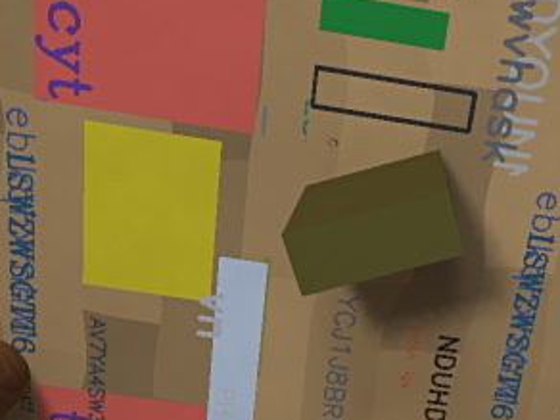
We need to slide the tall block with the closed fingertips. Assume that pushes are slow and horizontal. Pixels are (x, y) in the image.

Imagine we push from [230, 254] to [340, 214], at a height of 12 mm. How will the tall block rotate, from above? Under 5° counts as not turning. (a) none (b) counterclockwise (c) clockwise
a
